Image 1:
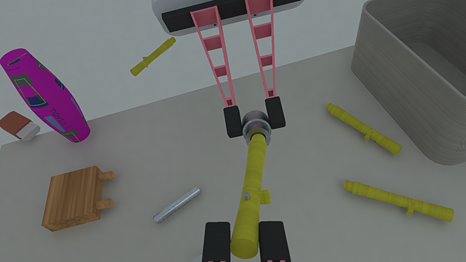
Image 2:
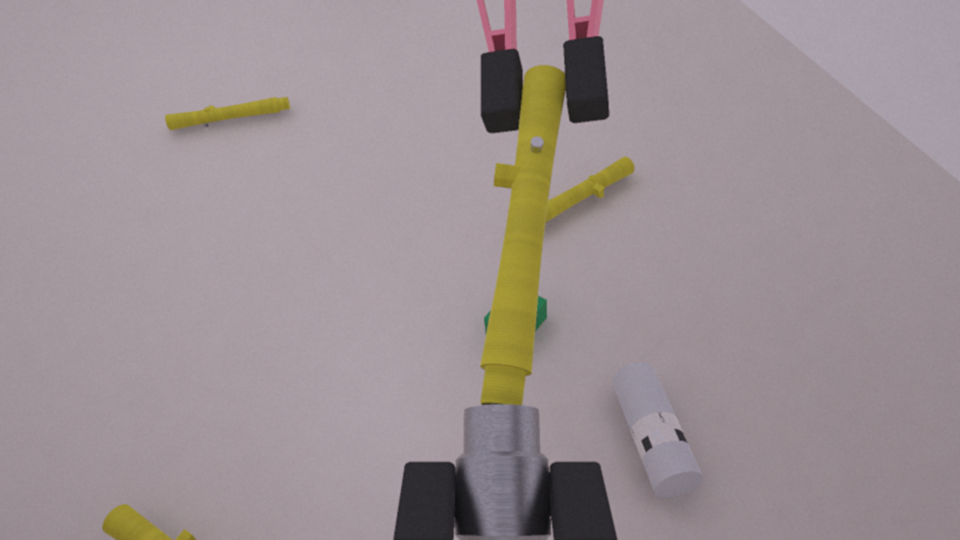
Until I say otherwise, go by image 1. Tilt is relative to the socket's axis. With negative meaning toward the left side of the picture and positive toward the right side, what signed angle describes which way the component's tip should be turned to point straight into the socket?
-9°
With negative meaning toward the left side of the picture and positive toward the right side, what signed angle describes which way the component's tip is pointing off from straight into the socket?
+9°
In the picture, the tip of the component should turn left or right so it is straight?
left
